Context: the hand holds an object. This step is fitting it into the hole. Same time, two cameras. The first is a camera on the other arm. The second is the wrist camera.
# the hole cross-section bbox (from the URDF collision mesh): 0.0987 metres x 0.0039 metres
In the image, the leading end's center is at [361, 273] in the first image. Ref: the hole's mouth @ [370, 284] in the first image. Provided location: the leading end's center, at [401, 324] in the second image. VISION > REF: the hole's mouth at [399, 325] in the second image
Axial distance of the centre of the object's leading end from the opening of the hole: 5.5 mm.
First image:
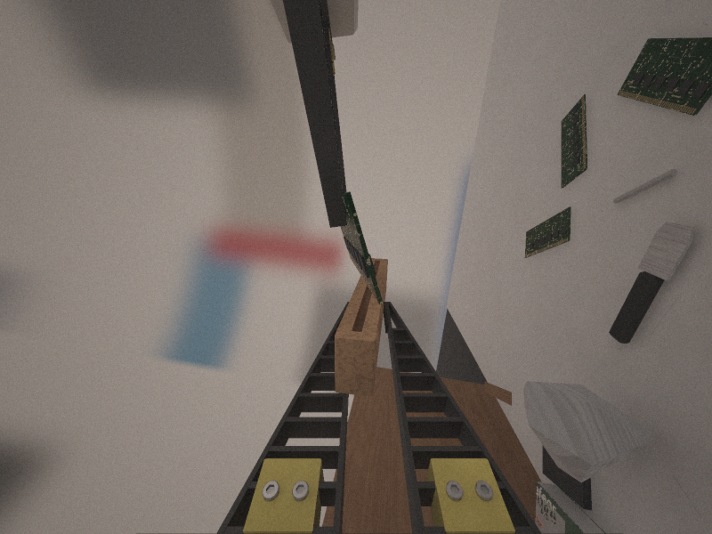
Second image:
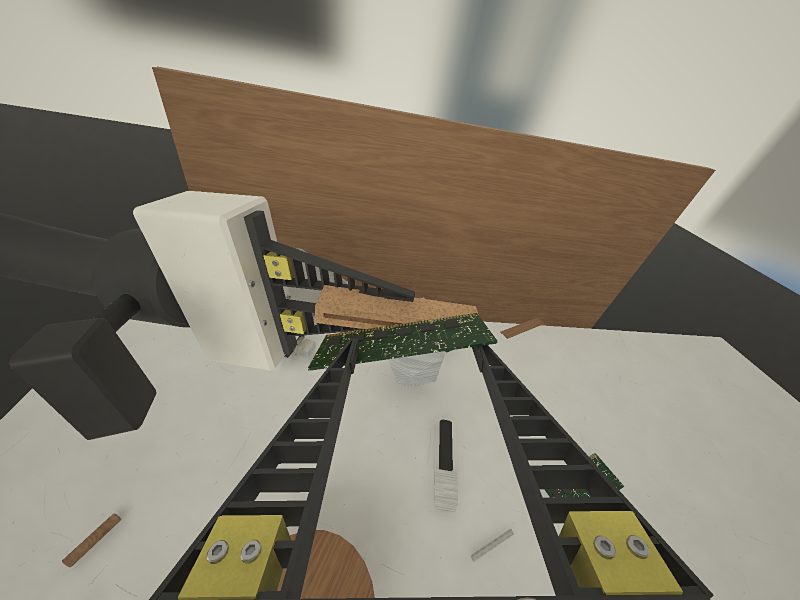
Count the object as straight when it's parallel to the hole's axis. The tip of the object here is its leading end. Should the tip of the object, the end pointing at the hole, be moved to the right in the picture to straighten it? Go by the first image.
No
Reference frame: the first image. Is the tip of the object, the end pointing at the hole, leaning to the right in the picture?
Yes
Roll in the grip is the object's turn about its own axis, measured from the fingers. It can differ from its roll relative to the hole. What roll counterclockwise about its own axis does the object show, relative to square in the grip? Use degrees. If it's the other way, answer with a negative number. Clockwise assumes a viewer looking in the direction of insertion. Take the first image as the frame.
7.6
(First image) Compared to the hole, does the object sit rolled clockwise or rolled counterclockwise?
Counterclockwise
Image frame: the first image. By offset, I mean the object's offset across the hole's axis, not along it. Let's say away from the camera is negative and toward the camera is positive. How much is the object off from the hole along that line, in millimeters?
-1 mm
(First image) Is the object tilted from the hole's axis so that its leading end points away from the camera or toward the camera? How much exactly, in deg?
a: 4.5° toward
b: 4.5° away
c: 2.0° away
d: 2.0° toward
d
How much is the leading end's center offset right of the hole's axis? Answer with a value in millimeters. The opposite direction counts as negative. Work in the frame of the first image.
-5
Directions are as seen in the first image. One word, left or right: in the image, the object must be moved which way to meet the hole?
right
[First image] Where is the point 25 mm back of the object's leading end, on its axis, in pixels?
[347, 229]
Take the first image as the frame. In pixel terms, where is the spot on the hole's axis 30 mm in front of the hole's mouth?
[372, 229]
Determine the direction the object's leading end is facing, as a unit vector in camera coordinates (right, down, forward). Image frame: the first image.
[0.28, 0.92, 0.26]
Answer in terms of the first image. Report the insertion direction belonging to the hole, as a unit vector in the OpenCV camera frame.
[-0.02, 0.95, 0.31]
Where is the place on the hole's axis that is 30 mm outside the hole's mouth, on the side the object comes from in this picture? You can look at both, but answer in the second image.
[397, 358]
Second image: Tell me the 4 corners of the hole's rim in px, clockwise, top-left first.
[324, 312], [471, 332], [470, 336], [324, 317]
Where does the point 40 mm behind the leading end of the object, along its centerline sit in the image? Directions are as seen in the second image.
[402, 354]
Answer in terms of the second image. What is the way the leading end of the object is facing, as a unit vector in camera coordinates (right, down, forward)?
[-0.03, -0.31, 0.95]
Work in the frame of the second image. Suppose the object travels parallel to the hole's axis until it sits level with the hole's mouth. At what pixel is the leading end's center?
[401, 319]
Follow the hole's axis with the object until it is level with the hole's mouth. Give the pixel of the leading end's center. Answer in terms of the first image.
[361, 283]
